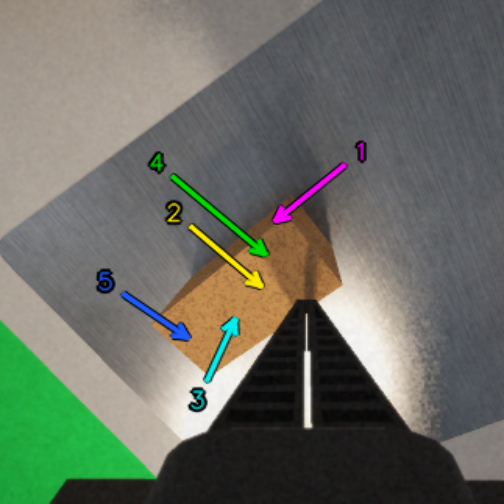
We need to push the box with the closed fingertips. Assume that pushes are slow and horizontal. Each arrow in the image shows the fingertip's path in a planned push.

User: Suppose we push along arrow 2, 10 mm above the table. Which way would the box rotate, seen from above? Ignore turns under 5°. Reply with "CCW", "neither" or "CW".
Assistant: CCW
